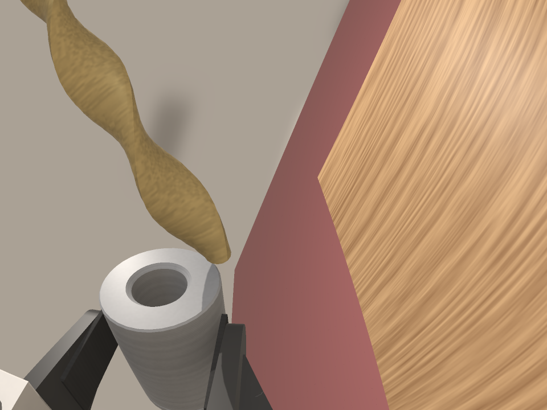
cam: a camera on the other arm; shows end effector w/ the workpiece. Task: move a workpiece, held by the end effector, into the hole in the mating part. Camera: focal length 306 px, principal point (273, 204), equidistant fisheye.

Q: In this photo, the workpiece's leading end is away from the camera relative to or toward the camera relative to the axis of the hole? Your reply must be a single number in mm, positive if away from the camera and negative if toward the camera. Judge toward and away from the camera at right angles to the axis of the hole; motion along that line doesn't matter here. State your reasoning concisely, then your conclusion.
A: Leading end at (216, 252), hole at (158, 282)
Gap along the axis ≈ 4.0 mm
Pushed straight in, it lands at (218, 267)
Its miss has a component of 5.1 px away from the camera
Scale that way ≈ 2.79 px/mm
Offset = 5.1 / 2.79 = 1.8 mm
Answer: 1.8

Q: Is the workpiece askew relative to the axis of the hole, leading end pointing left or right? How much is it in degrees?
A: Right, 28 degrees
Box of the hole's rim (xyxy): [130, 265, 186, 303]
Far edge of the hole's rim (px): (157, 265)
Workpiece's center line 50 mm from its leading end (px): (81, 55)
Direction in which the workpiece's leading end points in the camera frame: [0.48, 0.77, 0.41]
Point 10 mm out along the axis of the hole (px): (148, 244)
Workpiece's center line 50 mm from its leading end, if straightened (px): (202, 3)
